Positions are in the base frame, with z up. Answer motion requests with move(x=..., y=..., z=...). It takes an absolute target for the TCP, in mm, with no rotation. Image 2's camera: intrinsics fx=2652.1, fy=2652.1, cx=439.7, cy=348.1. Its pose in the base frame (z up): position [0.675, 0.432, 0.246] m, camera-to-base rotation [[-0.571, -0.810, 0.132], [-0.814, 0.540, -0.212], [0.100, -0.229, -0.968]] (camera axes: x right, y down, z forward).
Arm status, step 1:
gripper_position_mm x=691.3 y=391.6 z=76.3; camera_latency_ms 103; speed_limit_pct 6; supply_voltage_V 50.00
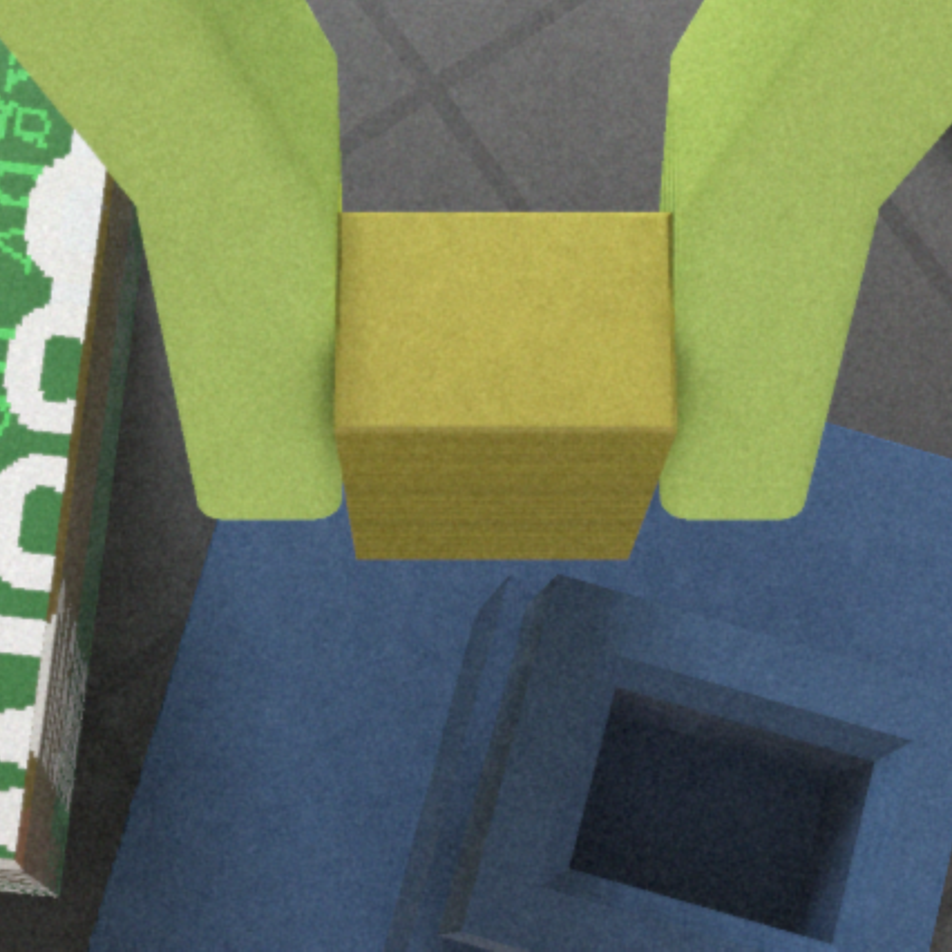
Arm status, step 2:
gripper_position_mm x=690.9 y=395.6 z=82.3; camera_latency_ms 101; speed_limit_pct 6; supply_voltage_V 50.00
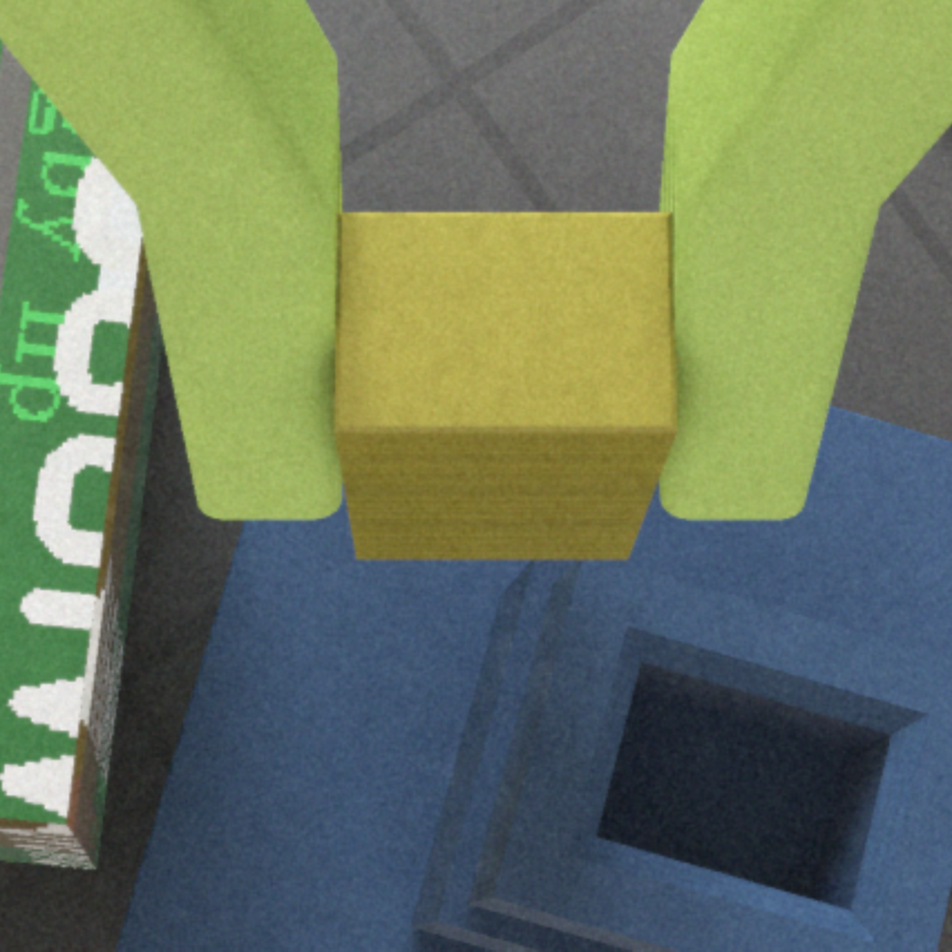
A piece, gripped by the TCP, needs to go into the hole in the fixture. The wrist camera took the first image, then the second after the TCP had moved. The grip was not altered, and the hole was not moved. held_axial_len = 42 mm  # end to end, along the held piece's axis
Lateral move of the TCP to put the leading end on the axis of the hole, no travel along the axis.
move(x=661.0, y=390.8, z=82.3)
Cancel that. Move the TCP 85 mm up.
move(x=690.9, y=395.6, z=167.3)
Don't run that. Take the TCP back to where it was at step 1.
move(x=691.3, y=391.6, z=76.3)
